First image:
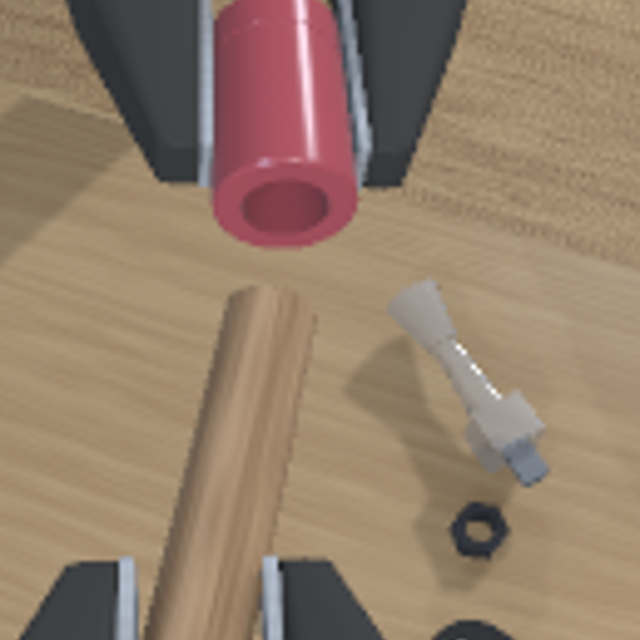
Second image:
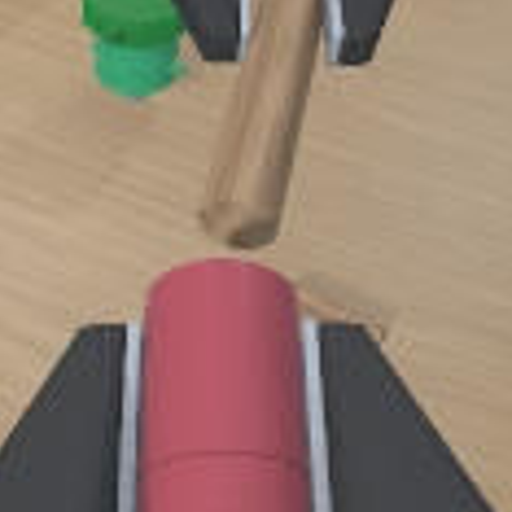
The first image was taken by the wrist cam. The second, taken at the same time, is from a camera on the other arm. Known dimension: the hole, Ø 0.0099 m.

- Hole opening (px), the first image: (285, 208)
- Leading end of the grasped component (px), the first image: (271, 309)
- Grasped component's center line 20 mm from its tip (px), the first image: (234, 477)
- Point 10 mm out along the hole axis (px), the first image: (290, 282)
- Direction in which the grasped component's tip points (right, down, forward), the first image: [0.19, -0.75, 0.63]
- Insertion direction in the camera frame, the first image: [-0.02, -0.78, 0.63]
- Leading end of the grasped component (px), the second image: (236, 226)
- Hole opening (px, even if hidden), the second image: (221, 300)
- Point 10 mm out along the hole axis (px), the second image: (221, 227)
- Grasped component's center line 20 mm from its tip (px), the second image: (267, 107)
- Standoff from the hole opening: 11.9 mm
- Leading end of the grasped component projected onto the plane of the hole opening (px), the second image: (238, 311)
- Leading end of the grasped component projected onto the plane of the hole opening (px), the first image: (267, 220)

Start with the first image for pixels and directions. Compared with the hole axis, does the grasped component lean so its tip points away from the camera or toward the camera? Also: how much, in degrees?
2° away

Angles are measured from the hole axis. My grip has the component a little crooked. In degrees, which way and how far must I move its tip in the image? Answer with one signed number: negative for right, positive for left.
12°

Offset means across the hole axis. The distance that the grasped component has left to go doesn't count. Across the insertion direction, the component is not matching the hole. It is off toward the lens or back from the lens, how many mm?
Back from the lens, 2.0 mm.

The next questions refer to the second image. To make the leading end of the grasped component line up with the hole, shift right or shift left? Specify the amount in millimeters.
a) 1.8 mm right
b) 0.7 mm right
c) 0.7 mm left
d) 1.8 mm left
d

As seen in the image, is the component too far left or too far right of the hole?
Too far right

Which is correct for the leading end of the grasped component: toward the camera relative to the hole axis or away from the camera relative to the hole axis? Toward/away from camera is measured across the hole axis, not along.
Away

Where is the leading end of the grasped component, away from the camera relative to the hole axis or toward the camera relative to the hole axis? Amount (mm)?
2.3 mm away
